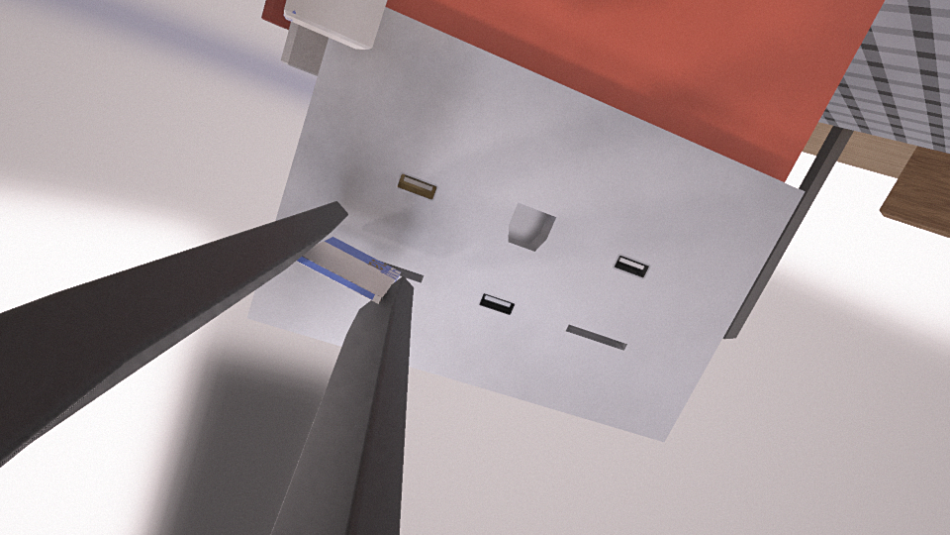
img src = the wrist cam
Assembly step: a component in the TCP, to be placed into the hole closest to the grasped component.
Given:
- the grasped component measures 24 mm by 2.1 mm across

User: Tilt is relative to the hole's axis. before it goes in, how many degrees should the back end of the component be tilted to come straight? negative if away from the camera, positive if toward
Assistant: -4.4°
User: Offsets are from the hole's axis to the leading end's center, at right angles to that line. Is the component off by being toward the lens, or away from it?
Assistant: Toward the lens, 5 mm.
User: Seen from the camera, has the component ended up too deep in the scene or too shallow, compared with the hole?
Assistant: Too shallow
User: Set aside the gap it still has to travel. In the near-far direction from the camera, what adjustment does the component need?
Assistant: Move it farther from the camera.
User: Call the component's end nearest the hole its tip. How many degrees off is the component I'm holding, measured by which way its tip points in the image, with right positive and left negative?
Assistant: 8.2°
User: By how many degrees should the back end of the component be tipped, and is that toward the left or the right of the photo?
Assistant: 8.2°, toward the right.
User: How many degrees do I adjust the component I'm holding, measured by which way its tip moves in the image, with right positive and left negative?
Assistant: -8.2°
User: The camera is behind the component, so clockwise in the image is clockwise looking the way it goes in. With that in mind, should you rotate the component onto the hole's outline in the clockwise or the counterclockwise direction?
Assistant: Rotate it in the counterclockwise direction.
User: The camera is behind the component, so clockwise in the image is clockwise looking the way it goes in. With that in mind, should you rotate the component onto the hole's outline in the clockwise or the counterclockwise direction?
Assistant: Rotate it in the counterclockwise direction.
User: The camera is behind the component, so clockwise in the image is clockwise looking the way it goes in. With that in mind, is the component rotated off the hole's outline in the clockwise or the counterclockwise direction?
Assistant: It's rotated off in the clockwise direction.
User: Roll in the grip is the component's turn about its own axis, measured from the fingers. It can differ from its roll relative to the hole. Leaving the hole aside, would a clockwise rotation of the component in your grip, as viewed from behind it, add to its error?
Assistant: No
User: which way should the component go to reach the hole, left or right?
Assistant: right
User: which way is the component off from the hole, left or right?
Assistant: left
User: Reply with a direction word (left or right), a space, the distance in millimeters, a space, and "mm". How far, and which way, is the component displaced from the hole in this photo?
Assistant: left 8 mm
